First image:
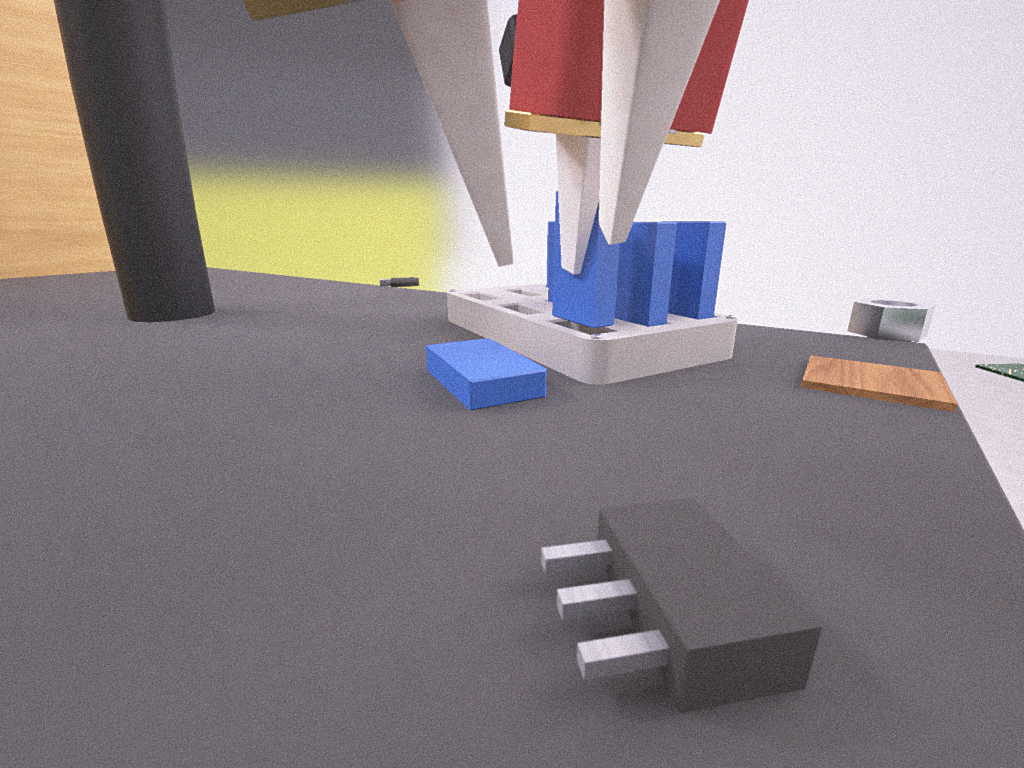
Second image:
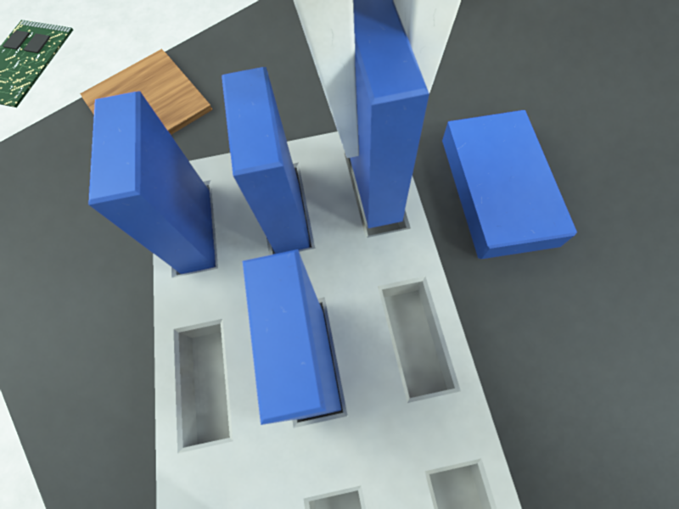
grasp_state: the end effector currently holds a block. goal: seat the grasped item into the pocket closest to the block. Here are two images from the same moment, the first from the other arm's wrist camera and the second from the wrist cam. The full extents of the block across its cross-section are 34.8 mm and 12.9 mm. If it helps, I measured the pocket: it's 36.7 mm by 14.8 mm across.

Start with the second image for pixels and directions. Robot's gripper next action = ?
Move the block 0.7 mm right. Then guide it straight in.

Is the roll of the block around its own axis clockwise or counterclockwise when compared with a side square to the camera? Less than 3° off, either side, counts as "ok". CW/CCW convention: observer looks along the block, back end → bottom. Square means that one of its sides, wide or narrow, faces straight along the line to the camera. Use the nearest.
counterclockwise
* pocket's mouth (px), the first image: (580, 325)
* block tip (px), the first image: (581, 321)
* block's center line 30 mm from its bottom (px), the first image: (584, 260)
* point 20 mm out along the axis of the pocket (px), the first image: (581, 286)
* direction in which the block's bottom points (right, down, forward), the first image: [0.00, 0.95, 0.32]
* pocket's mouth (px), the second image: (376, 189)
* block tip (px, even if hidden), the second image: (374, 186)
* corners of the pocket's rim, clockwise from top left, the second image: (347, 155), (383, 148), (406, 226), (368, 234)
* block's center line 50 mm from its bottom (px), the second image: (379, 83)
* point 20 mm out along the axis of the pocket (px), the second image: (378, 157)
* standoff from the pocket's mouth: 2.3 mm
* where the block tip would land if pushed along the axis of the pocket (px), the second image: (374, 189)
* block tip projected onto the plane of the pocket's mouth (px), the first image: (581, 325)

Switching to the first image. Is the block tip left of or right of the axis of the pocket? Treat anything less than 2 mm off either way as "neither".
neither

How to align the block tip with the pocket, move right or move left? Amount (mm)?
left, 0.6 mm
